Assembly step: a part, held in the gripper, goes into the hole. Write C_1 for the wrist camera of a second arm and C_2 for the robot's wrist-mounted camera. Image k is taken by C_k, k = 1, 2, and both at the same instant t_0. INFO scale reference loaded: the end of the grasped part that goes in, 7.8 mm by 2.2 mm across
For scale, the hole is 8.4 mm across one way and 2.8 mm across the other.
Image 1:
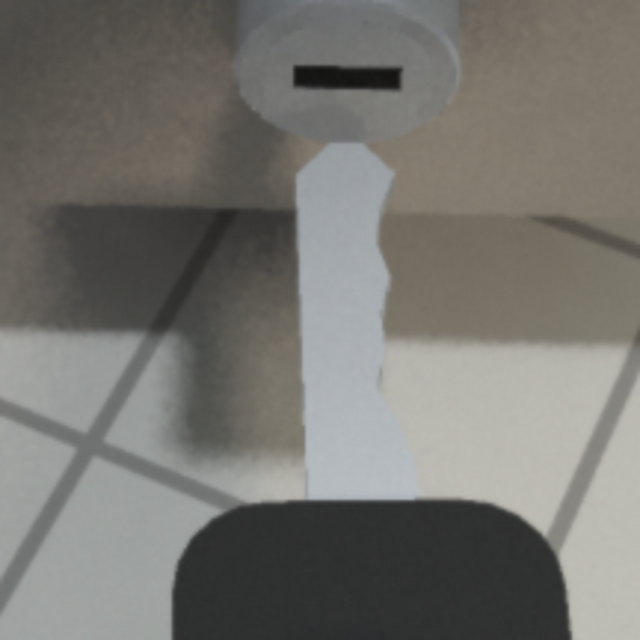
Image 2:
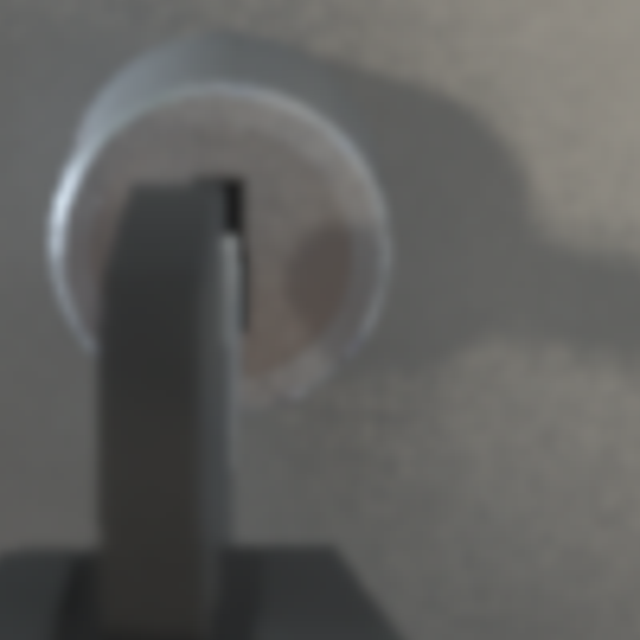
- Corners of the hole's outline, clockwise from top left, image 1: (293, 64), (402, 67), (400, 90), (293, 87)
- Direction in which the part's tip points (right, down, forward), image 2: [0.00, -0.37, 0.93]
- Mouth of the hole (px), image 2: (220, 255)
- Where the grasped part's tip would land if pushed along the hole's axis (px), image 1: (346, 77)
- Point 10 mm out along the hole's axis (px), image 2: (216, 309)
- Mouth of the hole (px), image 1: (347, 77)
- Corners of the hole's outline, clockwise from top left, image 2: (191, 176), (246, 175), (249, 332), (196, 333)
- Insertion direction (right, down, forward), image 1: [0.05, -0.78, 0.62]
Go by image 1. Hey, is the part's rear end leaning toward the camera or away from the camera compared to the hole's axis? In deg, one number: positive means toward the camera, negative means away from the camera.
0.4
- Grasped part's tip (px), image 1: (345, 151)
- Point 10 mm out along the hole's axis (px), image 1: (346, 180)
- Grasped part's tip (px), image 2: (217, 295)
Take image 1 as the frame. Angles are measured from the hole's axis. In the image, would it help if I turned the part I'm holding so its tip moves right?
Yes
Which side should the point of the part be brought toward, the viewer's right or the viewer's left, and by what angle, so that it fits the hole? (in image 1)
The viewer's right, 2.7°
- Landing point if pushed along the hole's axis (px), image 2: (221, 257)
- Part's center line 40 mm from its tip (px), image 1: (369, 630)
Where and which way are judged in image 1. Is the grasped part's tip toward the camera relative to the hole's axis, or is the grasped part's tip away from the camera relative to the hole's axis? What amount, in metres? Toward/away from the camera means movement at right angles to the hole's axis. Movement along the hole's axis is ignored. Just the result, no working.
0.0000 m
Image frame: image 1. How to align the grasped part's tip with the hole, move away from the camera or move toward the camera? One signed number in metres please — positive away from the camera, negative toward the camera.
0.0000
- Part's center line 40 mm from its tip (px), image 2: (182, 549)
